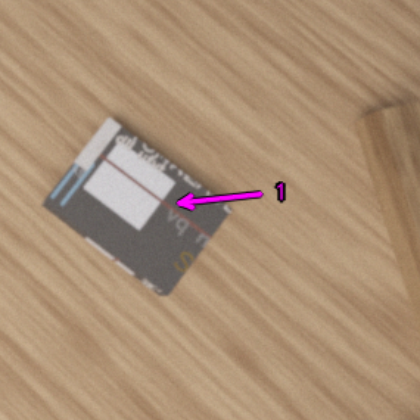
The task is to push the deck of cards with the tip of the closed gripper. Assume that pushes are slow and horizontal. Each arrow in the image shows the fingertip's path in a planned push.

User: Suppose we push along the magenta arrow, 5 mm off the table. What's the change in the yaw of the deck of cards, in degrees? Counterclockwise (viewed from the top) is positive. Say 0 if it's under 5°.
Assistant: -16
